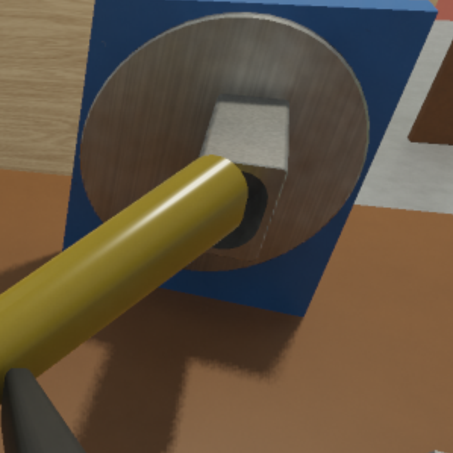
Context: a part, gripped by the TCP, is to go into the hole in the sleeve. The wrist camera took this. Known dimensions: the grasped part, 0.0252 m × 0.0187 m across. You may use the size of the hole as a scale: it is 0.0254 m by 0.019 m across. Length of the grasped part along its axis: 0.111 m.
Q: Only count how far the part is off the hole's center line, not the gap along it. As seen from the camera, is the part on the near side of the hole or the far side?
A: near

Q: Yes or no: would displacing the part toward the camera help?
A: No

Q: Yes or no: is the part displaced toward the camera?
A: Yes

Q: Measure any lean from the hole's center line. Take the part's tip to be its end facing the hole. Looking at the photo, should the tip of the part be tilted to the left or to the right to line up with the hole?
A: To the left.

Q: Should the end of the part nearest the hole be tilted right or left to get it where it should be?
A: left

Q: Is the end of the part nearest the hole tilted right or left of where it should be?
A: right

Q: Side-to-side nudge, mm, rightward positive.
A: 4.2 mm

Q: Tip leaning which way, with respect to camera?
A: Toward the camera.

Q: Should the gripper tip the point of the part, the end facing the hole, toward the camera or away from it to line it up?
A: Away from it
